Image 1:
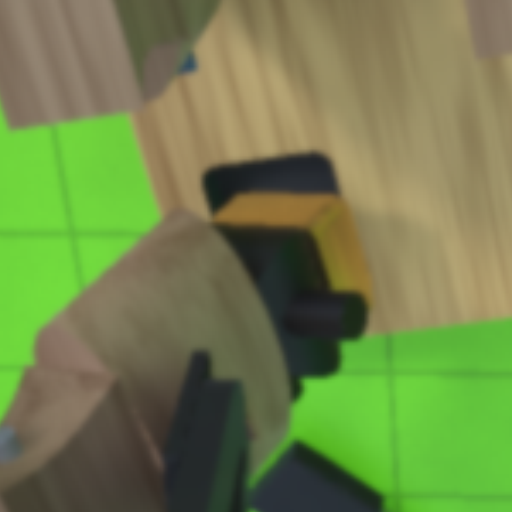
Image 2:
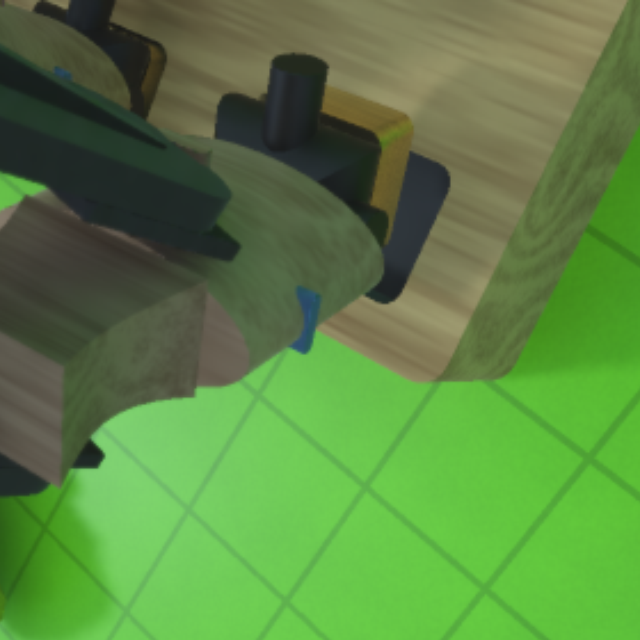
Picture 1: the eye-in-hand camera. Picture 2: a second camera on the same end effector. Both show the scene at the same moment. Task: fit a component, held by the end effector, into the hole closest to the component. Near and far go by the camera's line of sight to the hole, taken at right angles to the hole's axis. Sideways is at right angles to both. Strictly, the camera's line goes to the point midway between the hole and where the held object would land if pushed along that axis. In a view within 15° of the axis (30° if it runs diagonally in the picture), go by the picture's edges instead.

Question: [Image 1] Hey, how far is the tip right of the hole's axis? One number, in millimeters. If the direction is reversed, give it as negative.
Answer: 5.9
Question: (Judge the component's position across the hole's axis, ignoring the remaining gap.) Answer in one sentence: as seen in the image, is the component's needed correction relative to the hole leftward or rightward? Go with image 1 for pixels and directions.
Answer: Its needed correction is leftward.
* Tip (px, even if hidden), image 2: (354, 156)
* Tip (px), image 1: (316, 240)
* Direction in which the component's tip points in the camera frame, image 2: [0.65, -0.50, 0.58]
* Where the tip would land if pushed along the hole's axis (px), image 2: (386, 165)
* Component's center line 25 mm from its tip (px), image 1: (220, 340)
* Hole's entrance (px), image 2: (366, 214)
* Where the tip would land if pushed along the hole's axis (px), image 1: (325, 213)
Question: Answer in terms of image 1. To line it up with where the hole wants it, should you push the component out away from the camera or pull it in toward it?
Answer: Push out
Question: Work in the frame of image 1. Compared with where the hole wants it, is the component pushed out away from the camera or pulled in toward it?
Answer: Pulled in
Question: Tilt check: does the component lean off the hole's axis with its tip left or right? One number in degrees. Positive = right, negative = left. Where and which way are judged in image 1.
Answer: 17
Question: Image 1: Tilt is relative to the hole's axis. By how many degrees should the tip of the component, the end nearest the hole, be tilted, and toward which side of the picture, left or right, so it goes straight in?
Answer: 17° to the left
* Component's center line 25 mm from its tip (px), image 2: (242, 219)
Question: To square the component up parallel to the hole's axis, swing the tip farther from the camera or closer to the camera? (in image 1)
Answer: Farther
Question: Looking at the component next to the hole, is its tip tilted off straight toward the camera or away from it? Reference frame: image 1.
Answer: Its tip is tilted off toward the camera.
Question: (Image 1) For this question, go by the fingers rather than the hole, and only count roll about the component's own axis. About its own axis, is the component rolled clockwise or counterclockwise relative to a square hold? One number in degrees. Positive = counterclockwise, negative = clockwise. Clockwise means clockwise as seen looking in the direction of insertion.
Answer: 15
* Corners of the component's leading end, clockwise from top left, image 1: (257, 192), (346, 195), (375, 289), (288, 283)
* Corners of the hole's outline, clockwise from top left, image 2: (339, 119), (458, 171), (393, 310), (283, 254)
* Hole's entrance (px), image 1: (279, 221)
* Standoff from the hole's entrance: 9.4 mm
